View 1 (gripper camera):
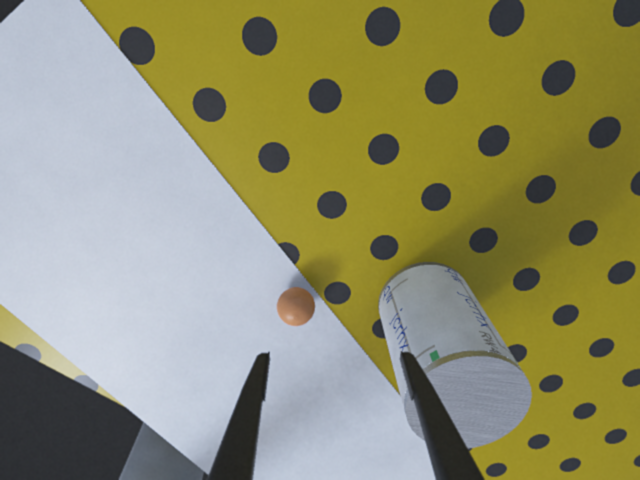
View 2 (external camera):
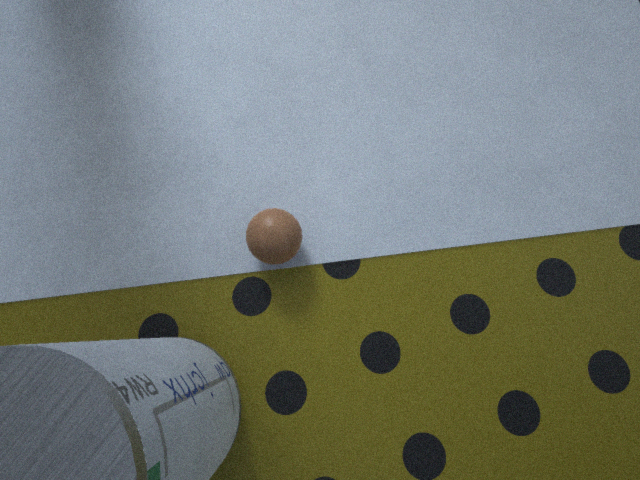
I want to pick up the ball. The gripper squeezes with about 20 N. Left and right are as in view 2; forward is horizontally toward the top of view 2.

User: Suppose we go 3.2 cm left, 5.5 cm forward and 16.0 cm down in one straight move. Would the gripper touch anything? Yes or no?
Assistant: No
